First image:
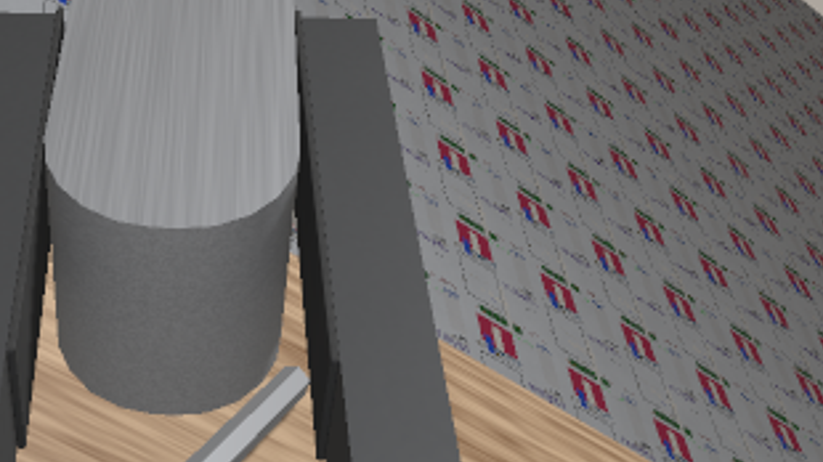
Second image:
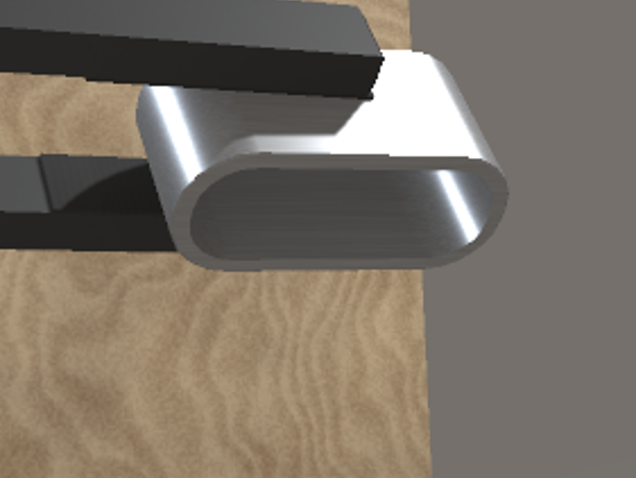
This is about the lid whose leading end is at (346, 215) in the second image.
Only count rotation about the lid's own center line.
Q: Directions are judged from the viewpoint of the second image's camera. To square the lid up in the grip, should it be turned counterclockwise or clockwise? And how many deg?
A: 2° clockwise
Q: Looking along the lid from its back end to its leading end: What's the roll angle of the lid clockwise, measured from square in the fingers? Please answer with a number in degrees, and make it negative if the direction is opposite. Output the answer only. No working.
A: 2
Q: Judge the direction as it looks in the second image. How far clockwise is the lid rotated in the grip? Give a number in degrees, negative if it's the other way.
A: -2
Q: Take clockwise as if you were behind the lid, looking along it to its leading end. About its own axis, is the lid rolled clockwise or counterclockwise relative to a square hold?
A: Clockwise
